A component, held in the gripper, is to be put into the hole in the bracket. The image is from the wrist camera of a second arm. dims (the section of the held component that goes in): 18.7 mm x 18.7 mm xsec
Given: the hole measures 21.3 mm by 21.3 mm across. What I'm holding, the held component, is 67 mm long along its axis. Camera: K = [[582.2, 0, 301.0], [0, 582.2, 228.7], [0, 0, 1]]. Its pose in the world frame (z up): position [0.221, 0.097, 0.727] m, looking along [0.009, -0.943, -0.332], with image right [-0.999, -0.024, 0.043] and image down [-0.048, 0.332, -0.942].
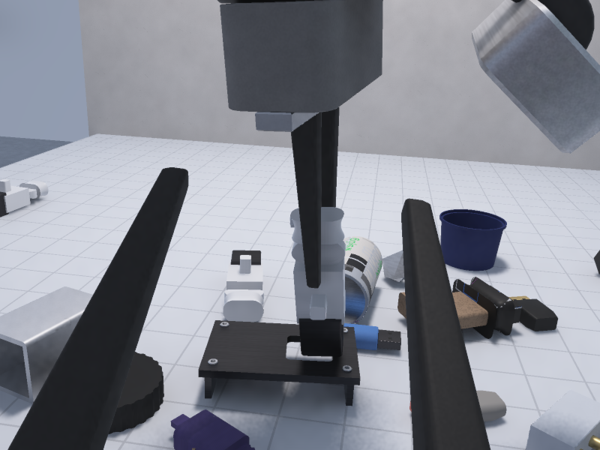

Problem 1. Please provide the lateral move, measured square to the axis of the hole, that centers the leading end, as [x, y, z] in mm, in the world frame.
[6.2, 0.7, 0.0]

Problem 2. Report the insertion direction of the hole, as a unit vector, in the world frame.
[0.00, 0.00, -1.00]

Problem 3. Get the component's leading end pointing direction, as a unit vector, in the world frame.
[-0.09, -0.16, -0.98]

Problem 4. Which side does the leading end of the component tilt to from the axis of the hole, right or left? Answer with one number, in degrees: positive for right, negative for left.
5

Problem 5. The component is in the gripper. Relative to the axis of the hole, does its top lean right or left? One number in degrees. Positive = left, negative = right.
5

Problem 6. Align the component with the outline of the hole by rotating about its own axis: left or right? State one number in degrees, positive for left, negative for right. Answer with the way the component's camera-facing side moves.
-5

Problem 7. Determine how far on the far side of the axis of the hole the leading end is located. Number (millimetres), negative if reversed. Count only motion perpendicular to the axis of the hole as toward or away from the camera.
0.9

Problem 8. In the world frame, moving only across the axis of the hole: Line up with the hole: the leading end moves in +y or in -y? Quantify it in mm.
+y, 0.7 mm

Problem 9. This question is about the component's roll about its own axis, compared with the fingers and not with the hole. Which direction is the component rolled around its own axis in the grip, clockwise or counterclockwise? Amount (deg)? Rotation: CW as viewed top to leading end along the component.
Counterclockwise, 12 degrees

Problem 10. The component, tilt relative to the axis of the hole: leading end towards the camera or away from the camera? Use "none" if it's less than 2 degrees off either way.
Away

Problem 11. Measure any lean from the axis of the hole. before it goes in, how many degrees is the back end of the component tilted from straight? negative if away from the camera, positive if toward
+9°
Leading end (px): (323, 343)
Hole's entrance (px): (309, 348)
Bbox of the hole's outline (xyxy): [285, 335, 332, 361]
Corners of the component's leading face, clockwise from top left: (305, 331), (342, 331), (341, 357), (302, 355)
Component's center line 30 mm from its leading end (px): (320, 290)
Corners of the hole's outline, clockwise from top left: (287, 335), (331, 337), (332, 361), (285, 359)
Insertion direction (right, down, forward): [-0.04, 0.94, 0.33]
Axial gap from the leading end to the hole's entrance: 2.3 mm
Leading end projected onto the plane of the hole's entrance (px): (322, 347)
